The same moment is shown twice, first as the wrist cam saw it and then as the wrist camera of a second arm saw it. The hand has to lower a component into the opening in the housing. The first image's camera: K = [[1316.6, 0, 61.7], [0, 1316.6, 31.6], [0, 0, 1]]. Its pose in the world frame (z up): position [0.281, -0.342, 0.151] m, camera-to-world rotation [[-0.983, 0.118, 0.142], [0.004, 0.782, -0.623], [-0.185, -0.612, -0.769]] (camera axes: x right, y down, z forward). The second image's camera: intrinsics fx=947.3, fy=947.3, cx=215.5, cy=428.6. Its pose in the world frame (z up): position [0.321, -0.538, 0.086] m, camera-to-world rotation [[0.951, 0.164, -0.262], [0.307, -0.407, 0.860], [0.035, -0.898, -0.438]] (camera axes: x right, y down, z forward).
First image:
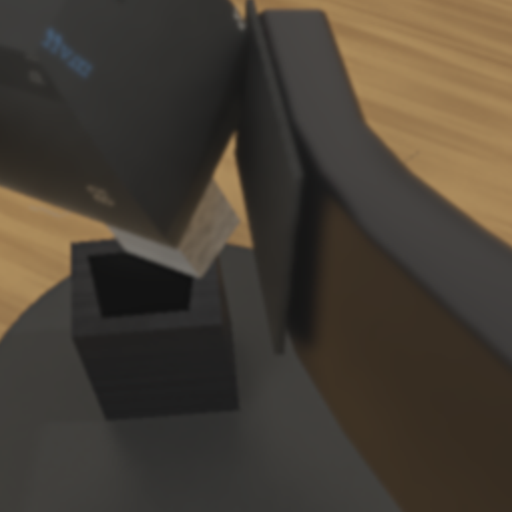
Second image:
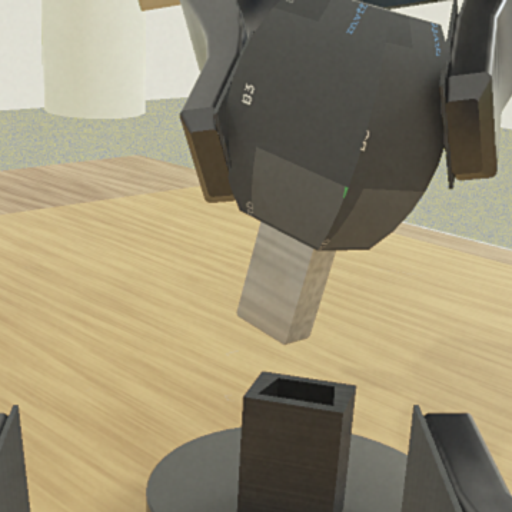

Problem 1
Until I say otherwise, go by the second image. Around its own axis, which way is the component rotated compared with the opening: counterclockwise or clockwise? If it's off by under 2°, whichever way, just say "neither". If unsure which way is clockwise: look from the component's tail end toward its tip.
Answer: clockwise

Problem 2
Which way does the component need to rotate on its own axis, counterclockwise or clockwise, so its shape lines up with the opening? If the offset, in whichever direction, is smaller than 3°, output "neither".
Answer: counterclockwise

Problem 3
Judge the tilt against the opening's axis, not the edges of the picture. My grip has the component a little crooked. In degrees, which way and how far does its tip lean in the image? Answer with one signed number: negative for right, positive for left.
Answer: 12°

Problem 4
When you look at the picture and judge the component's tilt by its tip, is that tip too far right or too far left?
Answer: The tip is too far left.

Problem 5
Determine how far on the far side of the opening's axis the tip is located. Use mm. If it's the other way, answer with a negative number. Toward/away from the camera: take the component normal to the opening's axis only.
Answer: +1.3

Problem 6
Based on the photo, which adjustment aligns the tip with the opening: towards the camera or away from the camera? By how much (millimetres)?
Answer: 1.3 mm towards

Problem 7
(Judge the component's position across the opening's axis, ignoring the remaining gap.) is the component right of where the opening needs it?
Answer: no

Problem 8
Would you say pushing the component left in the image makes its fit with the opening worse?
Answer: Yes
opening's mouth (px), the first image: x=143, y=281
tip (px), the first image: x=179, y=236
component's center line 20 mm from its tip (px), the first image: x=107, y=138
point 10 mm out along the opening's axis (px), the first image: x=129, y=234
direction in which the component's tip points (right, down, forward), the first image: [0.37, 0.54, 0.76]
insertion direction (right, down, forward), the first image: [0.18, 0.61, 0.77]
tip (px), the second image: x=275, y=329
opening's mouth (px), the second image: x=300, y=390
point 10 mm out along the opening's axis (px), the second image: x=305, y=328
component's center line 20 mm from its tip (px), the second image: x=312, y=199
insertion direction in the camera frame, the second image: [-0.03, 0.90, 0.44]
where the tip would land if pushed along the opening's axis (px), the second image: x=271, y=385
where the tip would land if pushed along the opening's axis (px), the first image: x=189, y=280
